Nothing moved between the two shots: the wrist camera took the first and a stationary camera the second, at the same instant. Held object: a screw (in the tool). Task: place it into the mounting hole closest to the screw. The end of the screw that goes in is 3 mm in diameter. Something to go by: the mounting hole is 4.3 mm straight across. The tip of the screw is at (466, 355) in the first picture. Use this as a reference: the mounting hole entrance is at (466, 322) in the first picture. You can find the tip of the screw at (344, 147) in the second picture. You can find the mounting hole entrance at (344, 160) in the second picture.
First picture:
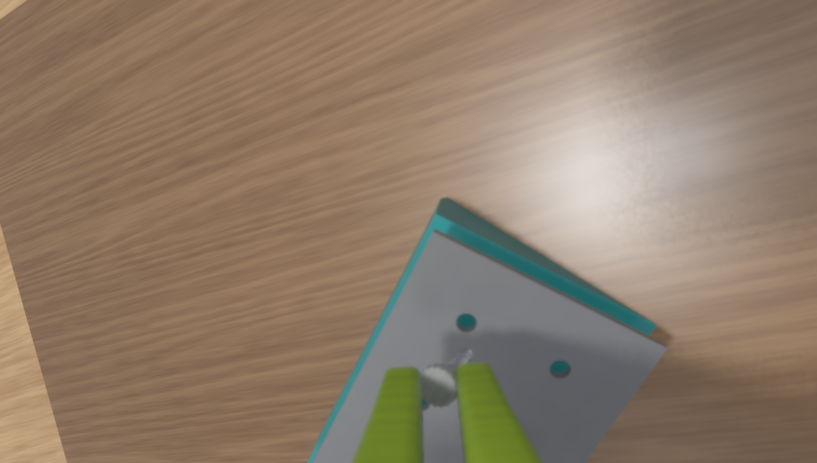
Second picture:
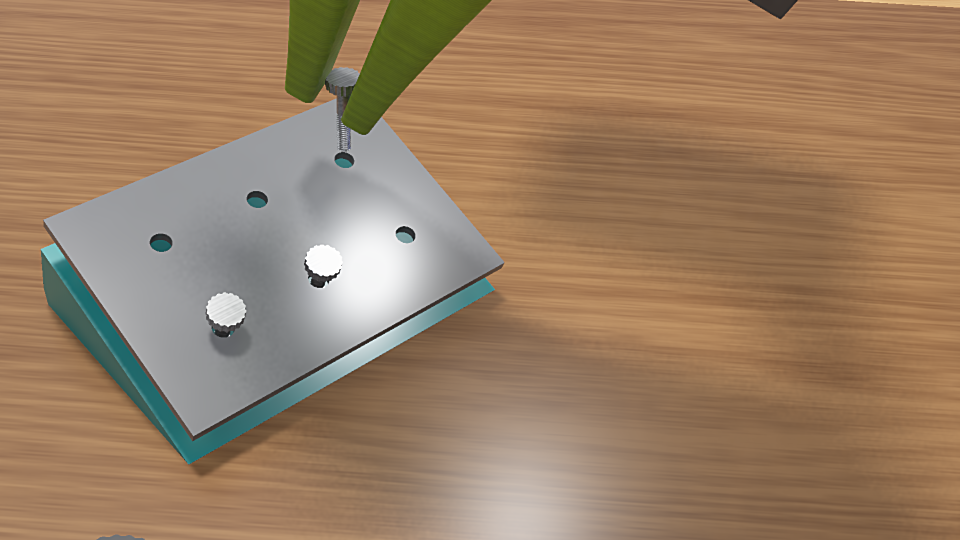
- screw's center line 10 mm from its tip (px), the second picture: (343, 107)
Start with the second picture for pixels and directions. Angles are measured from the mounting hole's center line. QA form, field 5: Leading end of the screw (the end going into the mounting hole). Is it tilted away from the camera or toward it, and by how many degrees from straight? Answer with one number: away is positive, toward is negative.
-13°
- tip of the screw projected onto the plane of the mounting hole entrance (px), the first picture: (467, 337)
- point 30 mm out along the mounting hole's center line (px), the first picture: (461, 404)
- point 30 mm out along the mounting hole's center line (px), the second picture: (370, 64)
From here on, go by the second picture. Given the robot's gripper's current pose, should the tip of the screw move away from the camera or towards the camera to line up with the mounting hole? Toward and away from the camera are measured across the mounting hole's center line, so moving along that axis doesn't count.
away
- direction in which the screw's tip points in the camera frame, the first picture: [0.38, -0.13, 0.91]
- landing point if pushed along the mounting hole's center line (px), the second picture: (337, 170)
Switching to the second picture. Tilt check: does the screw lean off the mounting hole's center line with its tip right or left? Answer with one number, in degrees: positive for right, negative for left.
+13
